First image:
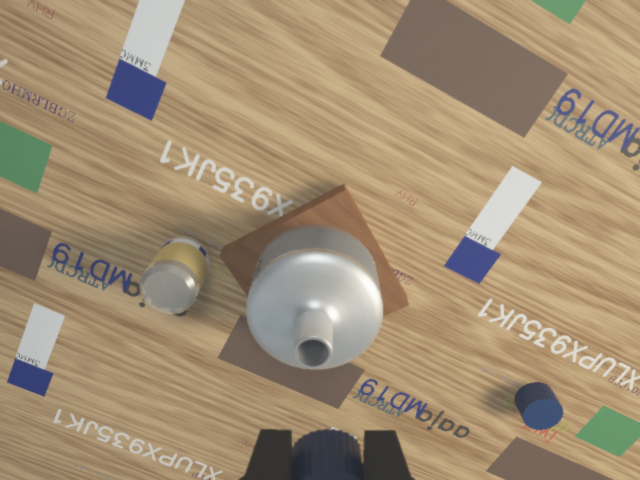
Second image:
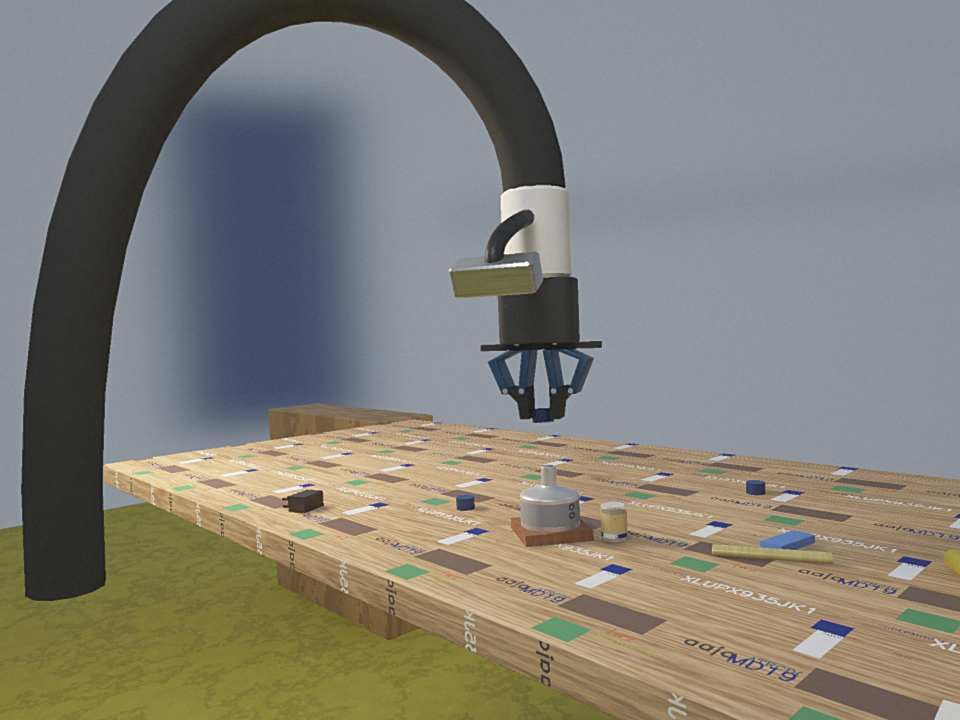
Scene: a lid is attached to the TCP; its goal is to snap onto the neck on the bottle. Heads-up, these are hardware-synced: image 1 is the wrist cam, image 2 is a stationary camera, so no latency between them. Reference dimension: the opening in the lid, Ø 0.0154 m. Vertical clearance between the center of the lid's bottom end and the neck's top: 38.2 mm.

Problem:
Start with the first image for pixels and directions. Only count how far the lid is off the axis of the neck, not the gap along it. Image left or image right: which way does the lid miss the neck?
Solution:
Image right

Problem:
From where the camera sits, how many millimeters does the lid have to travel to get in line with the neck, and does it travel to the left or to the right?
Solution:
5 mm, to the left

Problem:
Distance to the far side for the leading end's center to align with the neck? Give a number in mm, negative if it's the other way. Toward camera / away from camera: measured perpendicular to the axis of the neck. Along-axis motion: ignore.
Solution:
-5

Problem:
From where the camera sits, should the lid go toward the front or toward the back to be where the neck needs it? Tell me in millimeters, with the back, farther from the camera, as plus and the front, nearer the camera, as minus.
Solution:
-5 mm

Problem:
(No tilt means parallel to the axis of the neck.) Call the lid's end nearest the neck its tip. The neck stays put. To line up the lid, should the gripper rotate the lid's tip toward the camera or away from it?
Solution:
Rotate the tip 9.0° away from the camera.

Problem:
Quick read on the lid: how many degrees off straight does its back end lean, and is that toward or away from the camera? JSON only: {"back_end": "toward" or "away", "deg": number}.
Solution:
{"back_end": "away", "deg": 9.0}
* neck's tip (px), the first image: [312, 353]
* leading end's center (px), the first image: [326, 451]
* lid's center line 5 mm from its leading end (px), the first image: [327, 467]
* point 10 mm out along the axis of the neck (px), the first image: [311, 371]
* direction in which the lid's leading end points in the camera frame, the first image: [-0.05, -0.55, 0.84]
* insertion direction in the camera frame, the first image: [0.01, -0.41, 0.91]
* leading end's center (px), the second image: [543, 422]
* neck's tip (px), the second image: [548, 465]
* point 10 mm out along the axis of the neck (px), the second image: [548, 454]
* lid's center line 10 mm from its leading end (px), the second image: [542, 411]
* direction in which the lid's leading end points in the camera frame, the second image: [0.05, 0.99, -0.13]
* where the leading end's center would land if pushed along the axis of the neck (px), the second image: [544, 464]
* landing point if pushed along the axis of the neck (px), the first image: [326, 365]

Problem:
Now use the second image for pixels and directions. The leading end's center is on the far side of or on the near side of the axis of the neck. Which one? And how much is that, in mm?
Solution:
6 mm to the far side

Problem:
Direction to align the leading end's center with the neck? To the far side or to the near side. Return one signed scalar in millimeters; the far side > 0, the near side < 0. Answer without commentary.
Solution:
-6
